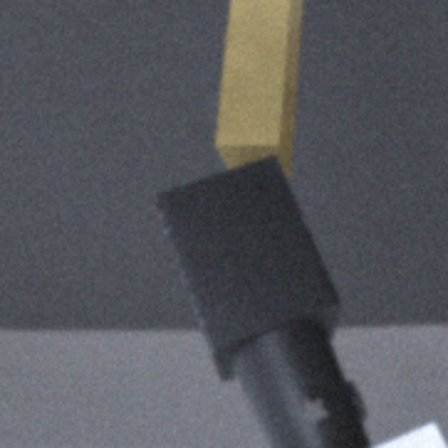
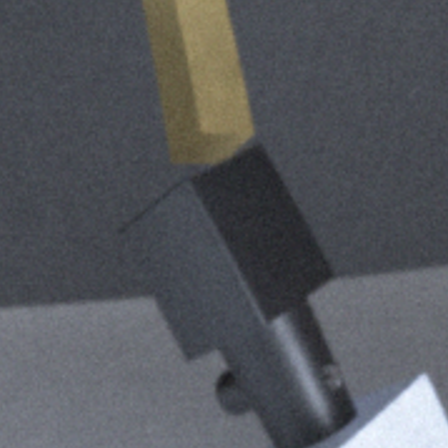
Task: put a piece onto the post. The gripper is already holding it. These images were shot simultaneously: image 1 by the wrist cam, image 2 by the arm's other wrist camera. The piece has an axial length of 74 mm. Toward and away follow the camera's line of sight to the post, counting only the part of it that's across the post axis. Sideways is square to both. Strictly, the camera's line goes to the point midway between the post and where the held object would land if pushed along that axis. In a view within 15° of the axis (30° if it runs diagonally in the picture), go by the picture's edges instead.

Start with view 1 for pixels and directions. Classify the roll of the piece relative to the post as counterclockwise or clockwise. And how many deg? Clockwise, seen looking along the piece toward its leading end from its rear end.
9.5 degrees clockwise
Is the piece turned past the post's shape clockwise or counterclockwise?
clockwise
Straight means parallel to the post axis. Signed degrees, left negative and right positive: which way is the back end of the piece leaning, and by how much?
+24.2°
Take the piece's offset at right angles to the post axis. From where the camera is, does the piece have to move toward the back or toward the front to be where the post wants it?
front
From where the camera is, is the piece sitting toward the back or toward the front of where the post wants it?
back
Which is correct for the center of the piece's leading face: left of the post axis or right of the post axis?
Left
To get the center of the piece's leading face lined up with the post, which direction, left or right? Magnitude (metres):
0.0032 m right
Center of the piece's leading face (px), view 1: (219, 201)
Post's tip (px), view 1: (254, 162)
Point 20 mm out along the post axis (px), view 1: (242, 363)
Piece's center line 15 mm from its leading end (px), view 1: (276, 340)
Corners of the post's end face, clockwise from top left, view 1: (215, 145), (279, 145), (291, 177), (232, 177)
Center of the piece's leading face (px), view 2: (187, 187)
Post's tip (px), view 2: (211, 148)
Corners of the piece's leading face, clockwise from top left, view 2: (114, 233), (182, 179), (262, 138), (191, 193)
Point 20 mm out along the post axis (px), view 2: (239, 340)
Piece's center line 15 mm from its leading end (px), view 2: (258, 316)
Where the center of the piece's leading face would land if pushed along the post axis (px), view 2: (181, 150)
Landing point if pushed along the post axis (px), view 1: (222, 163)
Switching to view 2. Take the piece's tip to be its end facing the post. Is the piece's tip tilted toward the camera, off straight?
Yes.
